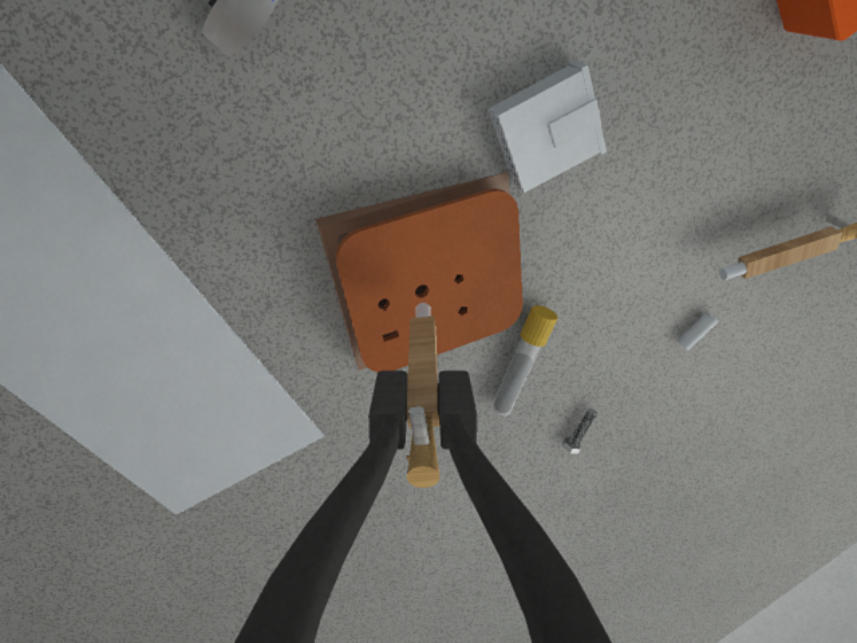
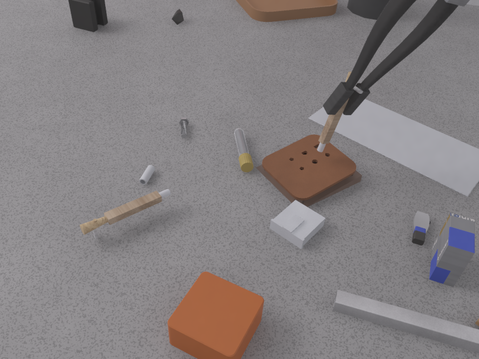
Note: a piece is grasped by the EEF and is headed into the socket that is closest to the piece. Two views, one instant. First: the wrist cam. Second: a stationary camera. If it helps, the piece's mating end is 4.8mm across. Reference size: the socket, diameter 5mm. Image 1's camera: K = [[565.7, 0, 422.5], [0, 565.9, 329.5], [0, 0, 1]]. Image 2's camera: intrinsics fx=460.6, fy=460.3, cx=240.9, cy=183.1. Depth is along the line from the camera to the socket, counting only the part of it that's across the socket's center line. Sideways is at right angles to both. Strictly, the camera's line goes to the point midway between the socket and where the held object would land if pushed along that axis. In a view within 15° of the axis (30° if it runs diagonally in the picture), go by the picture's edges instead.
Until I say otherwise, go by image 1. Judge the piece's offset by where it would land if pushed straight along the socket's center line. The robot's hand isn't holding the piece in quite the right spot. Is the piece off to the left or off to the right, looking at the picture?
It's off to the left.
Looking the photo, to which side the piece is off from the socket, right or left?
Left
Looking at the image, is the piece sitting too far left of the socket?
Yes
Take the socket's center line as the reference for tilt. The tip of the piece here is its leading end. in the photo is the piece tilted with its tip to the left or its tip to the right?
right
